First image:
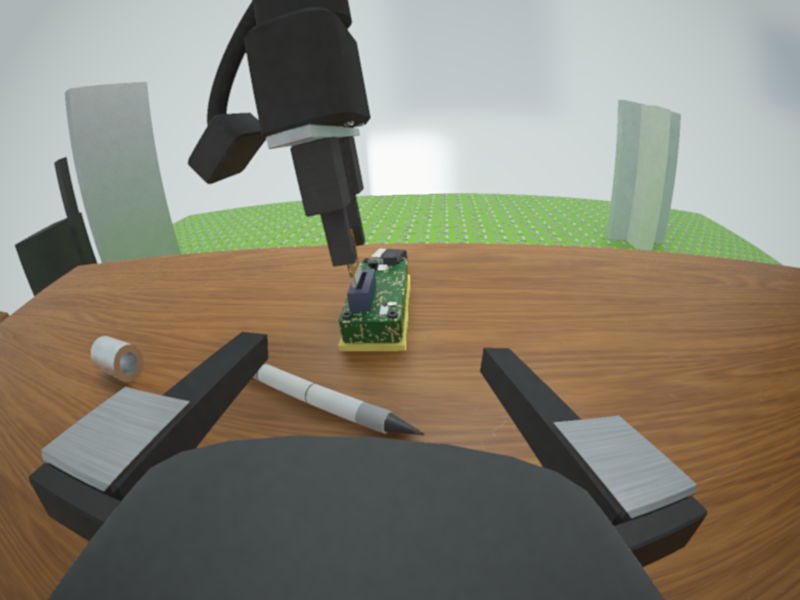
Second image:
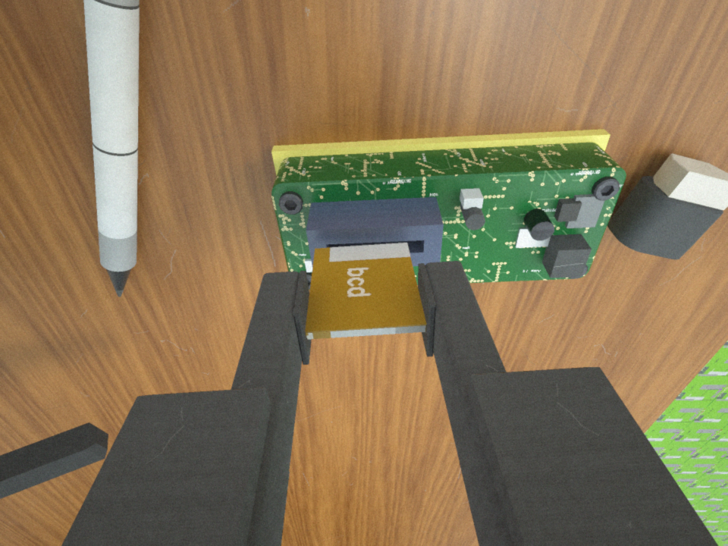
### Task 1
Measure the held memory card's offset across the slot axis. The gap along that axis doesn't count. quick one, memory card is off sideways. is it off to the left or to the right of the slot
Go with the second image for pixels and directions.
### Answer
to the left
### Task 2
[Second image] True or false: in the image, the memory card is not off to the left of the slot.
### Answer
False
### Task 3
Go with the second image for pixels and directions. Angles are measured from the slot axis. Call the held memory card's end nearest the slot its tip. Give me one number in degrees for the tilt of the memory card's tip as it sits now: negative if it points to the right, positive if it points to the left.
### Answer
+2°
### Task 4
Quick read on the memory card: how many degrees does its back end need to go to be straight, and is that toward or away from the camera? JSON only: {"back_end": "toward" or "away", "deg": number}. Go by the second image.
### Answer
{"back_end": "away", "deg": 6}
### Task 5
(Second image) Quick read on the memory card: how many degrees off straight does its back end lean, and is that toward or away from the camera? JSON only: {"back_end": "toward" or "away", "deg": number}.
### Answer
{"back_end": "toward", "deg": 6}
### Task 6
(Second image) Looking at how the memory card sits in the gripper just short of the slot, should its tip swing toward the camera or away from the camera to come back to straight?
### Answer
Its tip should swing 6° toward the camera.
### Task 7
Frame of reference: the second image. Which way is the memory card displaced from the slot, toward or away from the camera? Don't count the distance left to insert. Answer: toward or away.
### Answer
toward
